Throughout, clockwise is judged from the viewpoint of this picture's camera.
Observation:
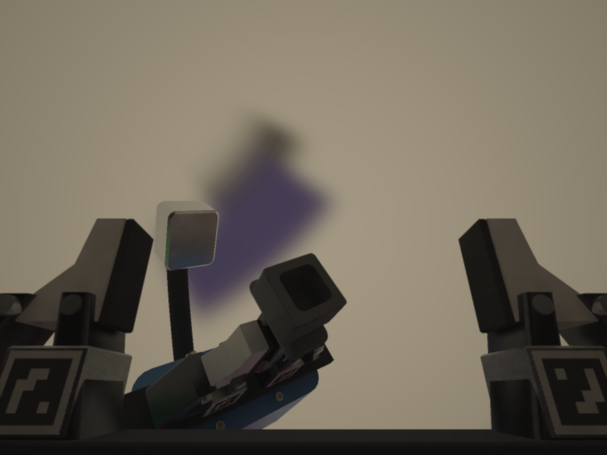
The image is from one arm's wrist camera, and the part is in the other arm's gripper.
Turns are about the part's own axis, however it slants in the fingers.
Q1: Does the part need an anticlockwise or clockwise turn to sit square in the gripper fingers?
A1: clockwise
